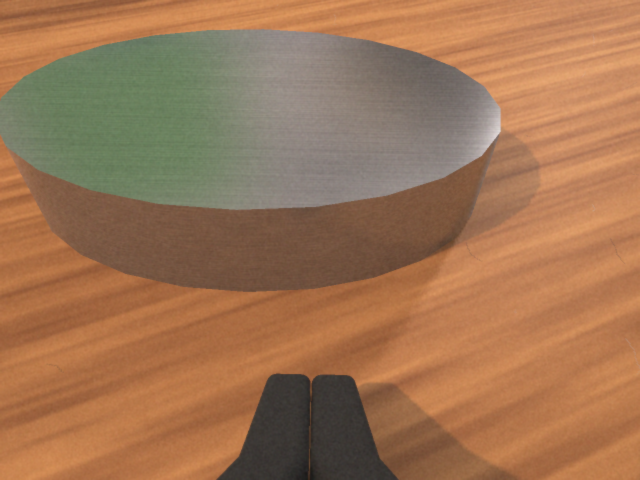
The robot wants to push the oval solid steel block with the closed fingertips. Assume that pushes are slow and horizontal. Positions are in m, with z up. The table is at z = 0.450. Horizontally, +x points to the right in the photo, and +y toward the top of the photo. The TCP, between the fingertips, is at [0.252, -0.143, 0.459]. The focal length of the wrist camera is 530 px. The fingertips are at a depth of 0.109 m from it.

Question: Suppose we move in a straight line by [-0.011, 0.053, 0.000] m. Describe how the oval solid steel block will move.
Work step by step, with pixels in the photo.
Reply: The push goes from [310, 412] to [271, 220].
In the photo, it goes mostly up.
The center of mass is at [256, 148]. Projected to the push's height, it's at [257, 165].
The push's line passes through the center of mass.
Pushing up, through the center of mass, slides it with almost no turn.
Answer: It slides along with almost no turn.

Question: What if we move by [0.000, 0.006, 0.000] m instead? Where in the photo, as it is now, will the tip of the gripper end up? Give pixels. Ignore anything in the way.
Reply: [310, 383]

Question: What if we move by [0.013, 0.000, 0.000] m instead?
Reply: [375, 413]
